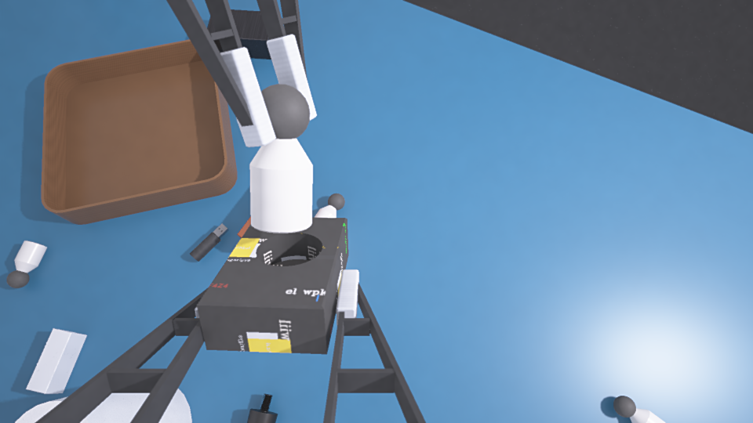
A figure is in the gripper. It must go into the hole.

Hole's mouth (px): [289, 248]
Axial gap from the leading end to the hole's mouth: 10.2 mm

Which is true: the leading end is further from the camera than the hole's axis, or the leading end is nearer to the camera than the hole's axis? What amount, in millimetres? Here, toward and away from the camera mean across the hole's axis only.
Nearer, 1.9 mm
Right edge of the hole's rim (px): [322, 244]

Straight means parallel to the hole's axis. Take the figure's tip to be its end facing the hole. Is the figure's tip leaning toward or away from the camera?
It's leaning toward the camera.

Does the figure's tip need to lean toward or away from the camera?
It needs to lean away from the camera.
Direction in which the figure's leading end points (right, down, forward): [-0.05, 0.97, 0.25]

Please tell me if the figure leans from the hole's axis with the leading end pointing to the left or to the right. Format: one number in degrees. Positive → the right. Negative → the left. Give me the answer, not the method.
-6
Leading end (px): [281, 224]
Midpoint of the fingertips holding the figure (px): [284, 130]
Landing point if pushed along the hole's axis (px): [284, 251]
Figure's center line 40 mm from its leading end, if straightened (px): [267, 98]
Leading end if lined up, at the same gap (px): [286, 221]
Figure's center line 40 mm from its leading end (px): [281, 95]
